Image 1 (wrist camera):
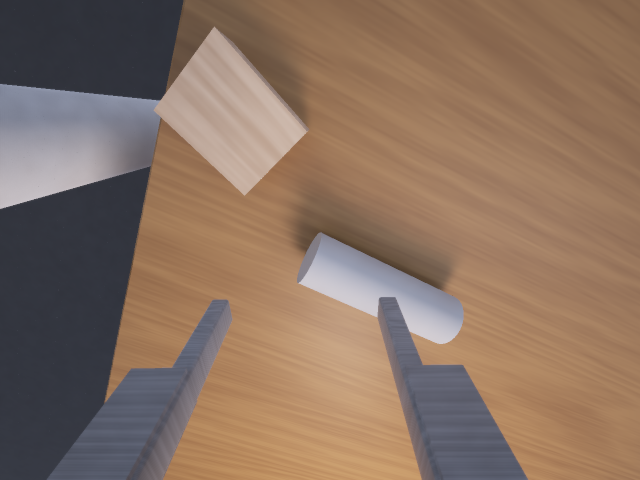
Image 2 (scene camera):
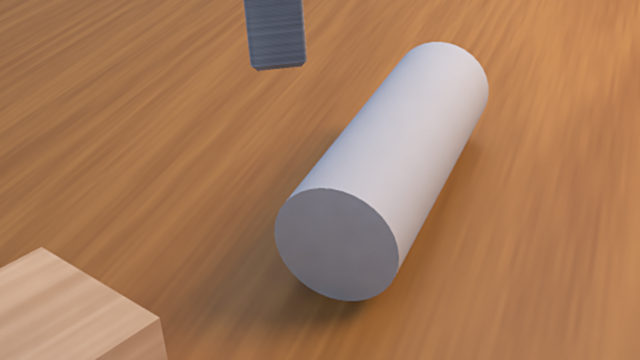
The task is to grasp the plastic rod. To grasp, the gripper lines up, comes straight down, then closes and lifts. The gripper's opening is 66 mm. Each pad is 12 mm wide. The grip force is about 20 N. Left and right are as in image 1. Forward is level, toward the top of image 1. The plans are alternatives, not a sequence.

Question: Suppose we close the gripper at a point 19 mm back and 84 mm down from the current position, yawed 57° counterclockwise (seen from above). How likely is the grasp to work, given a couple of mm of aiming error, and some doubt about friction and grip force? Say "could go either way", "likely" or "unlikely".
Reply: likely

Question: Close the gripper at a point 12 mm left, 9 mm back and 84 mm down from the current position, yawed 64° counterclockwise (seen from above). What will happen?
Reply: The fingers miss it, and close on air.

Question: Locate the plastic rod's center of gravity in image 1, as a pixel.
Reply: [379, 289]
